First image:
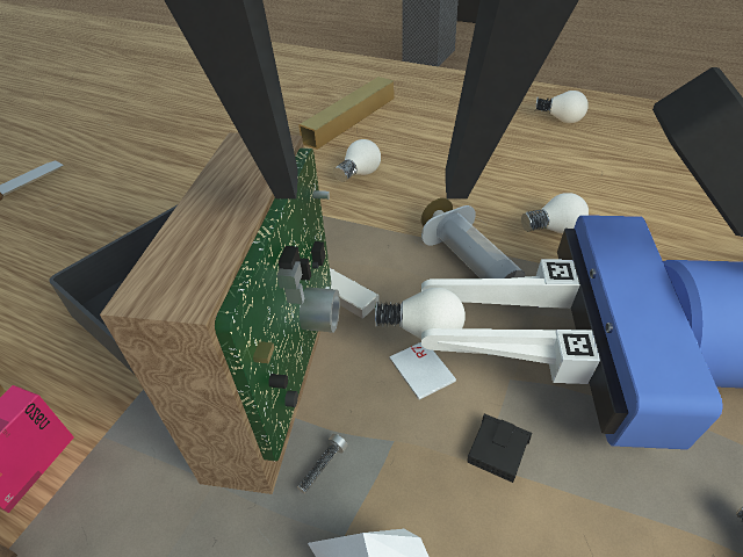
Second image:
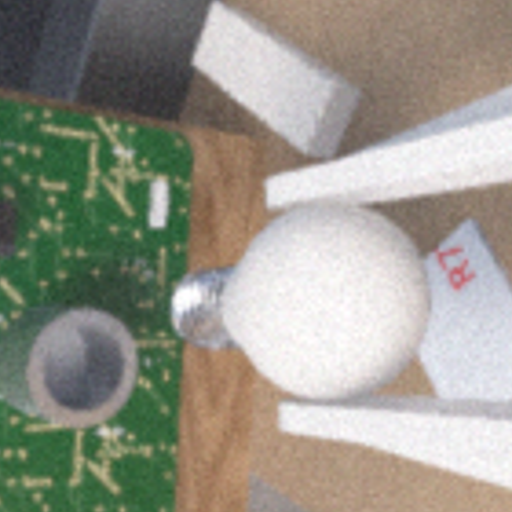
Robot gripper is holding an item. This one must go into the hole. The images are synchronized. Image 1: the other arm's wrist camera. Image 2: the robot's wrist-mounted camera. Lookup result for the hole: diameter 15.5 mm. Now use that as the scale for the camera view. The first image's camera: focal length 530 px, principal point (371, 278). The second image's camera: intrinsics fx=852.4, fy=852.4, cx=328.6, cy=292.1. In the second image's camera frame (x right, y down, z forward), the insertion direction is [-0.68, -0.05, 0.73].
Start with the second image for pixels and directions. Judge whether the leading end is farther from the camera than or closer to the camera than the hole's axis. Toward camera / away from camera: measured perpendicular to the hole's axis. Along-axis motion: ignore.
farther
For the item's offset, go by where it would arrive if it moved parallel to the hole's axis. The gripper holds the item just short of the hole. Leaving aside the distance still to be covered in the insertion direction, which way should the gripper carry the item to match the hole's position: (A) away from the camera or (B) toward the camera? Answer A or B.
B
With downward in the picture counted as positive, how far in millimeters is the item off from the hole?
-13.6 mm
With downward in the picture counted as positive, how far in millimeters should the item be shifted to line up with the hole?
+13.6 mm
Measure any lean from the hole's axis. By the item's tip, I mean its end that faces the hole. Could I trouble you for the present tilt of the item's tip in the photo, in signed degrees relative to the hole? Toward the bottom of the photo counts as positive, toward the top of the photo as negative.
+6°
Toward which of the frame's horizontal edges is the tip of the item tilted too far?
Toward the bottom edge
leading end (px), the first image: (375, 313)
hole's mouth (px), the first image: (335, 310)
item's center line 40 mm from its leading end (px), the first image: (453, 316)
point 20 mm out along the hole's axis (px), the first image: (375, 314)
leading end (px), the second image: (203, 308)
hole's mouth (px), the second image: (85, 368)
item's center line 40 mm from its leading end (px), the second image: (376, 298)
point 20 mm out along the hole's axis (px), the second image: (144, 382)
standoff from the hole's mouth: 17.5 mm
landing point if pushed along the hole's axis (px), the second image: (150, 303)
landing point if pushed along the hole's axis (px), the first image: (342, 310)
